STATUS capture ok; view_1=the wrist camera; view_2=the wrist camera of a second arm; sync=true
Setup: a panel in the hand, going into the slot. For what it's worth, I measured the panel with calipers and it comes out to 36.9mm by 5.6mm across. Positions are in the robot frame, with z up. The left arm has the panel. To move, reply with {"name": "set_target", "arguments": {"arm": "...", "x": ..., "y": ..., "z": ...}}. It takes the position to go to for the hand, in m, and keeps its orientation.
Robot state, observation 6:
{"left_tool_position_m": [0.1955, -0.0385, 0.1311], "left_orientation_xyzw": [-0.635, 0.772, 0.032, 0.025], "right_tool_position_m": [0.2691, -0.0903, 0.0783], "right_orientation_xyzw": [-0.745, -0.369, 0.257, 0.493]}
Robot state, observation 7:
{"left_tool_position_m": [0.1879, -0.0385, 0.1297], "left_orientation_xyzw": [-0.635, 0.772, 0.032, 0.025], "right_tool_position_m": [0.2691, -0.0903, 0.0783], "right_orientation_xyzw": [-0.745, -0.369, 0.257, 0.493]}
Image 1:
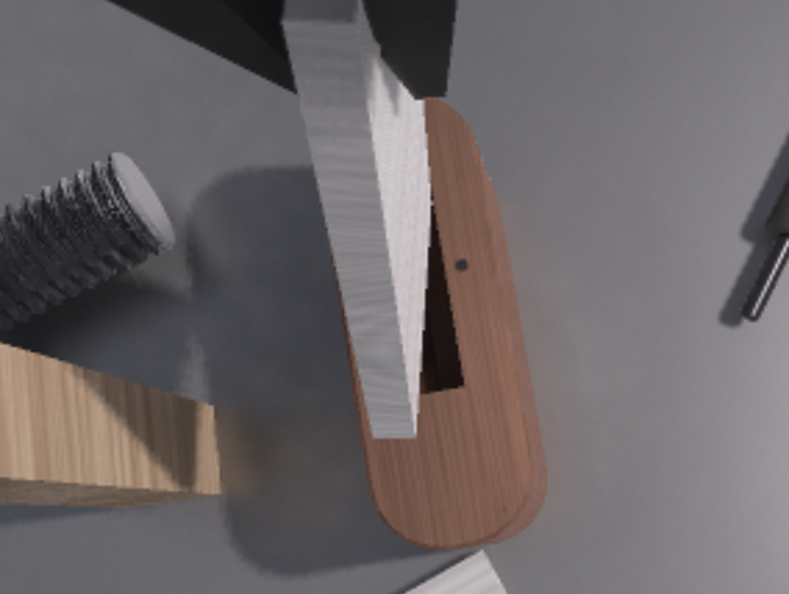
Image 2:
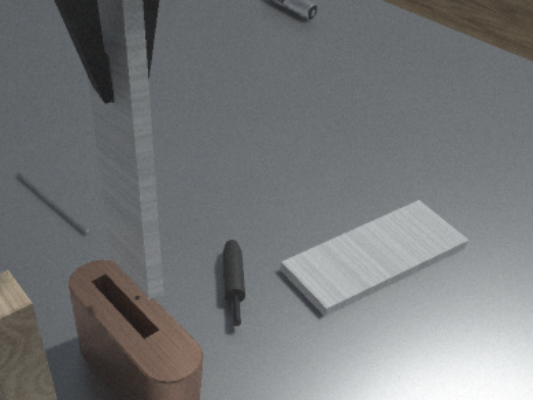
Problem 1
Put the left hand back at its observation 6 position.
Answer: {"name": "set_target", "arguments": {"arm": "left", "x": 0.1955, "y": -0.0385, "z": 0.1311}}
